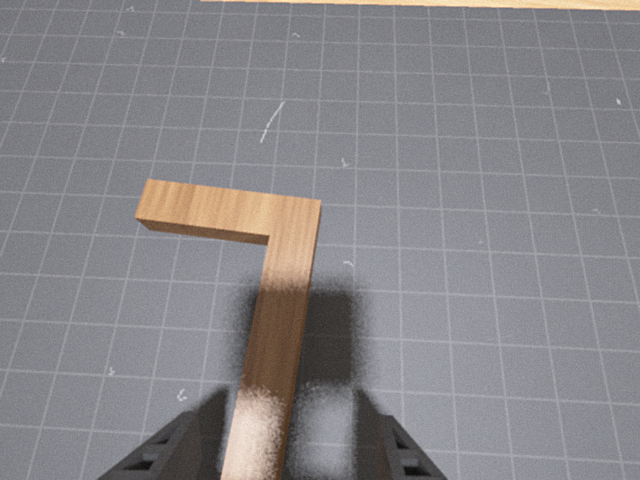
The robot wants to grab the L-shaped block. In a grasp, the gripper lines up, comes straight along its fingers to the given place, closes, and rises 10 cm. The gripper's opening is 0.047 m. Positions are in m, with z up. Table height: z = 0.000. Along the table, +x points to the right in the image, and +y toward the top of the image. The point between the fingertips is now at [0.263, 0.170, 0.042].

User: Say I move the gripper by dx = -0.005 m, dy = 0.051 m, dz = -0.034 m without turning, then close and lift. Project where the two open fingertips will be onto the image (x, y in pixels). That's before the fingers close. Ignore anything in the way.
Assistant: [229, 280] and [347, 281]

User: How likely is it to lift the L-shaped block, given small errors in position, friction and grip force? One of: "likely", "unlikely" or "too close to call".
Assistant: likely
